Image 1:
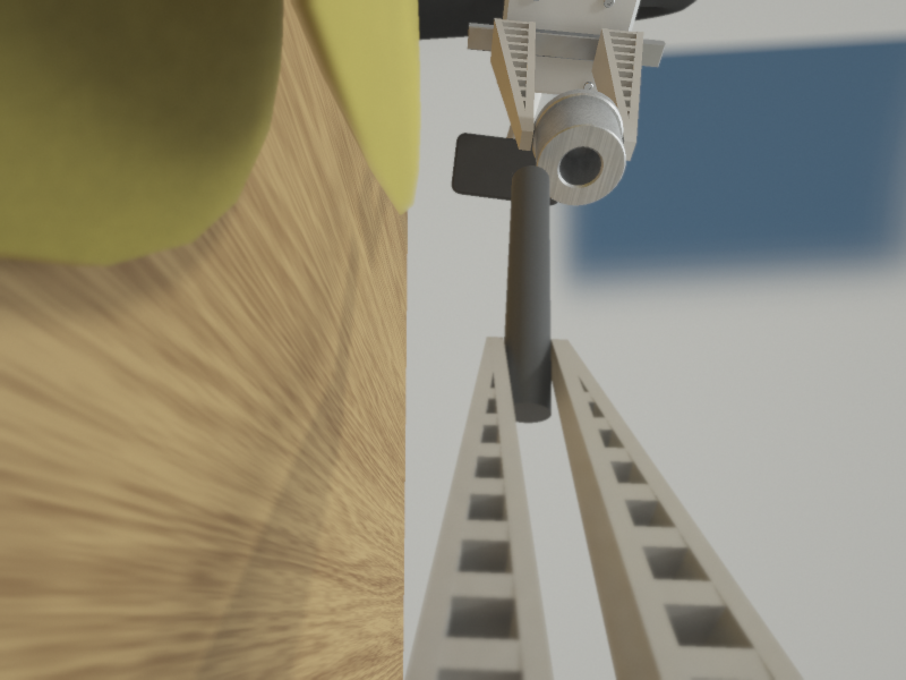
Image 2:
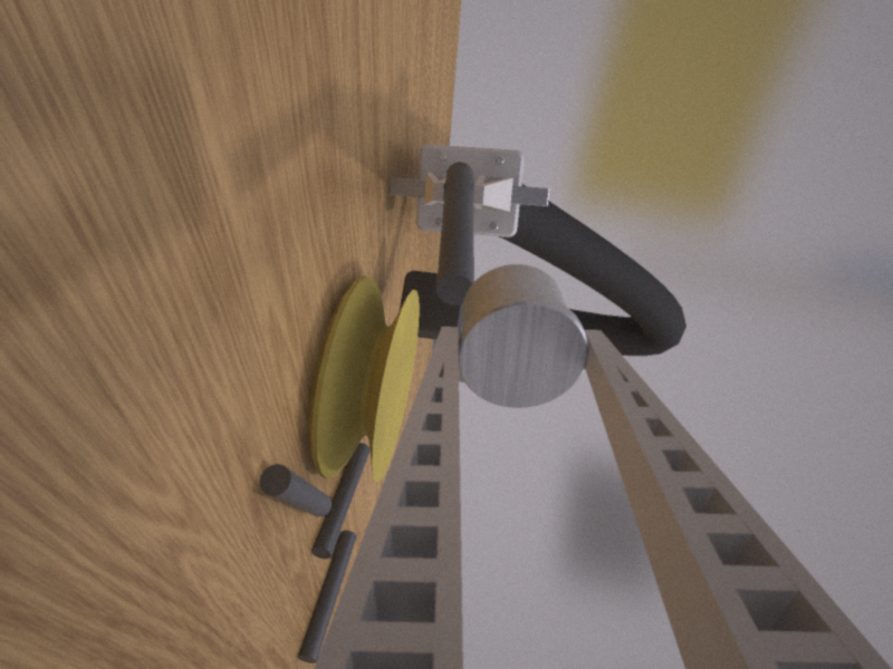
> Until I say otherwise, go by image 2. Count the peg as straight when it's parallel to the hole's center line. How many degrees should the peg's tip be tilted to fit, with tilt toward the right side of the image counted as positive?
3°
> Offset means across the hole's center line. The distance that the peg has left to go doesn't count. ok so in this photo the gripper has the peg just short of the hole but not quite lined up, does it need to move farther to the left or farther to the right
farther to the right
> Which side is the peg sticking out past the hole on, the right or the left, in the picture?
left
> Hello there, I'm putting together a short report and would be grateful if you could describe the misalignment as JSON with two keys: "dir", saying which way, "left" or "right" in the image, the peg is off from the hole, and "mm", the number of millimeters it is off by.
{"dir": "left", "mm": 16.3}
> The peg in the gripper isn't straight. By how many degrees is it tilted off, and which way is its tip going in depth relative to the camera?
10°, tip away from the camera
